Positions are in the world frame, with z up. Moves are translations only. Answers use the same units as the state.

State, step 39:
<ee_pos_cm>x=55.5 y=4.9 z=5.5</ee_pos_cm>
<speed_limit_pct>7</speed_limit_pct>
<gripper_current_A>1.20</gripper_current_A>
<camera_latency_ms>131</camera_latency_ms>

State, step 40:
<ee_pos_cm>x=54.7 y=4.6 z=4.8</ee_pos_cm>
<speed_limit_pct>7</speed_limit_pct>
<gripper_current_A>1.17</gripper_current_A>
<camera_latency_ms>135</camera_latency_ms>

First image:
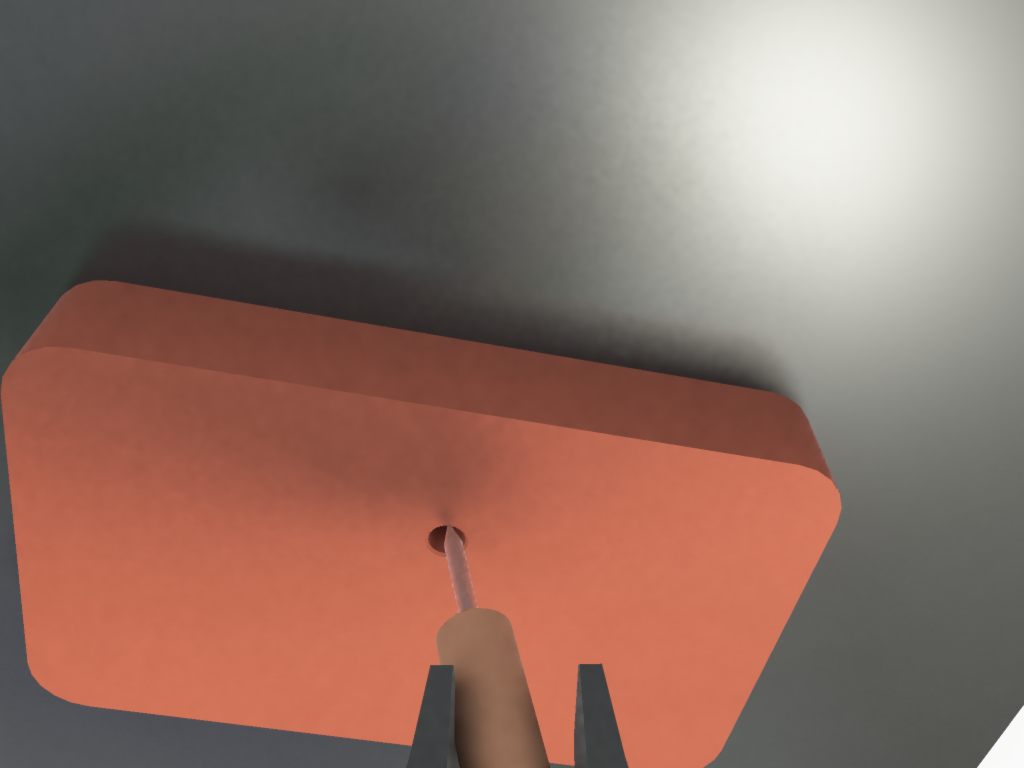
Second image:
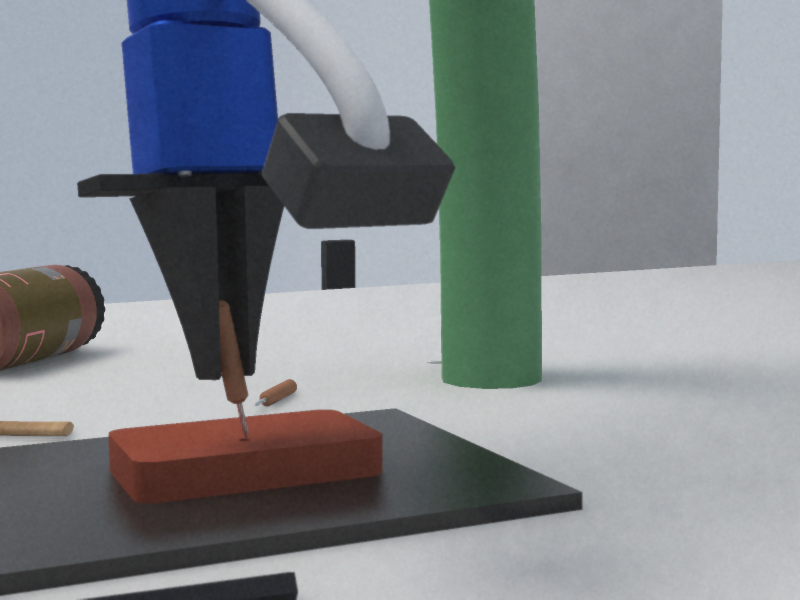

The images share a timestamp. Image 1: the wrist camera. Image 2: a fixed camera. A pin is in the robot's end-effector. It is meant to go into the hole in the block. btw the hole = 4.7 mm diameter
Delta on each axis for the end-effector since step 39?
x=-0.8 y=-0.3 z=-0.7
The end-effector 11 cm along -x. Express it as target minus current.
x=-11.0 y=0.0 z=0.0
